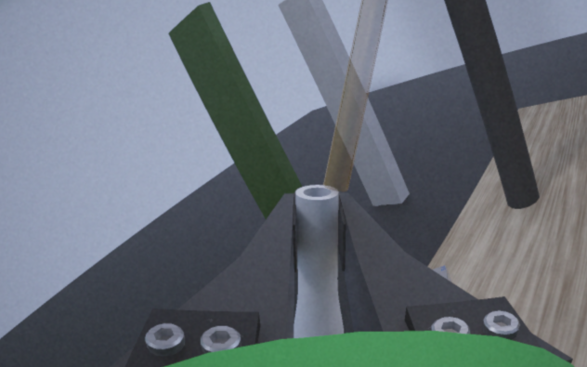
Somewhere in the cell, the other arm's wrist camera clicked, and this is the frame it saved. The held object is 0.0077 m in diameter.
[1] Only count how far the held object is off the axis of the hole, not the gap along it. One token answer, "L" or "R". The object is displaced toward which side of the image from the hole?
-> R

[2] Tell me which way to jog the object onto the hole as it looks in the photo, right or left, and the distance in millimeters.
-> Left, 5.7 millimeters

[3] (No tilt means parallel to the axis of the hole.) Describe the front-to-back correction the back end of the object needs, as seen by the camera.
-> Leaning toward the camera

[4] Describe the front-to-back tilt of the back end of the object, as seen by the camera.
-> Leaning away from the camera

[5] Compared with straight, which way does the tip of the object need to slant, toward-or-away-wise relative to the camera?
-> Away from the camera

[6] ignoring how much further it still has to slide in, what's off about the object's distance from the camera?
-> it's too far

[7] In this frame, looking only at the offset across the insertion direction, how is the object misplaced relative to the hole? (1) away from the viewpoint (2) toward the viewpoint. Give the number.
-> 1

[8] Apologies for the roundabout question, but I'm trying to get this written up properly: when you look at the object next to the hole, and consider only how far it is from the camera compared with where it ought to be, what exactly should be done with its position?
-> Move it closer to the camera

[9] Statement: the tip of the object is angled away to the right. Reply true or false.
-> false

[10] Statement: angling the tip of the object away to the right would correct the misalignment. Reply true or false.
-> true

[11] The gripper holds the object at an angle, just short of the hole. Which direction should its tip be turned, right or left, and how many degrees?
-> Right, 11.1 degrees
